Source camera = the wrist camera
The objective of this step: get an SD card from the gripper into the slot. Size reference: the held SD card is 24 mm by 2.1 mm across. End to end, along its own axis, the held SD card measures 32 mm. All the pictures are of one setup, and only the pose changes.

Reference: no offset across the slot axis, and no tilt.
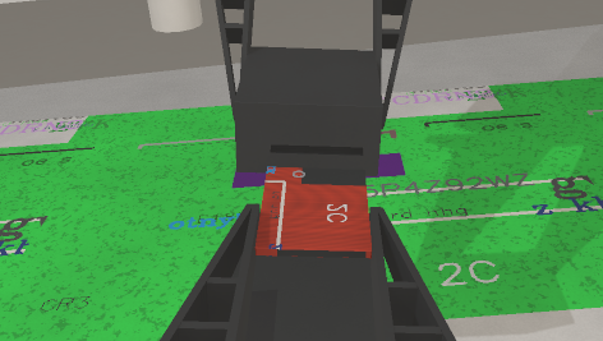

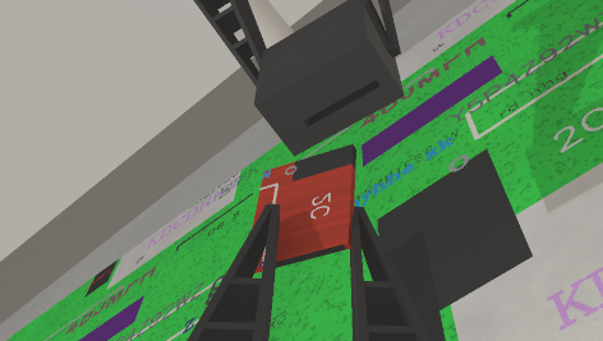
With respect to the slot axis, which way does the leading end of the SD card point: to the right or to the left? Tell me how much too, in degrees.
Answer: 4 deg right
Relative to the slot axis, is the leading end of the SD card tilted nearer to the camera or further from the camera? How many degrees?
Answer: 8 deg nearer
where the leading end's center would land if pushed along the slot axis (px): (310, 102)
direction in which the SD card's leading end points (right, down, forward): [0.04, -0.62, 0.78]
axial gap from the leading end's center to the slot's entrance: 30.8 mm

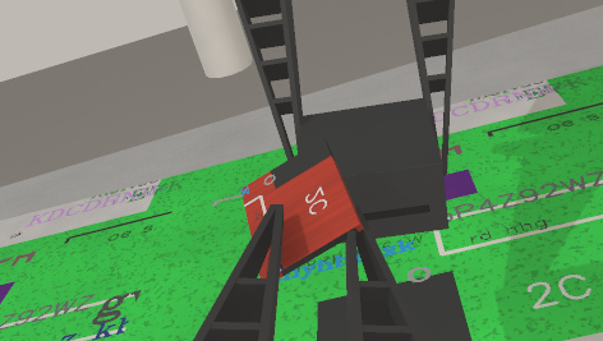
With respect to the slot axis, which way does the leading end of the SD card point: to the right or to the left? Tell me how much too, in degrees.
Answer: 14 deg left
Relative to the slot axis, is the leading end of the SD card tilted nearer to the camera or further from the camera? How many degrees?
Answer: 6 deg nearer
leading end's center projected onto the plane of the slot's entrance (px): (284, 158)
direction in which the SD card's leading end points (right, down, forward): [-0.25, -0.55, 0.80]
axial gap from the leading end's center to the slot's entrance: 3.4 mm

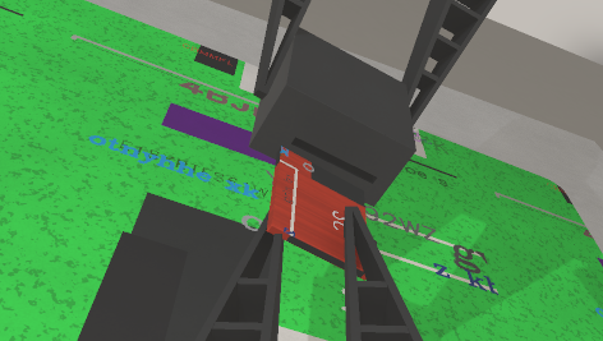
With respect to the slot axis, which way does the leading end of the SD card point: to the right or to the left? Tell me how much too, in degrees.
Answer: 1 deg left
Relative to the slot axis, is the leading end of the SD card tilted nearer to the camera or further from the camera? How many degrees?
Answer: 2 deg further
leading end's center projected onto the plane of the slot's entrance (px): (322, 155)
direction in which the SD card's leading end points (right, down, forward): [-0.02, -0.49, 0.87]
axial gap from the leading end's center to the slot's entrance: 7.5 mm

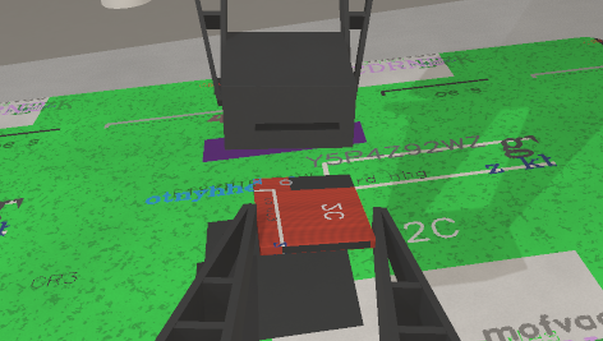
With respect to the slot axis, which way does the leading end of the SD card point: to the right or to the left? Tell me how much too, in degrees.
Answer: 4 deg left
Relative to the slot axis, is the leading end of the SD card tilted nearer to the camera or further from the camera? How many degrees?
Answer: 9 deg further
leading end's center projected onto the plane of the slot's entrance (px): (295, 118)
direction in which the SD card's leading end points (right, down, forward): [-0.16, -0.38, 0.91]
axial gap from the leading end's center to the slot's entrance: 30.1 mm
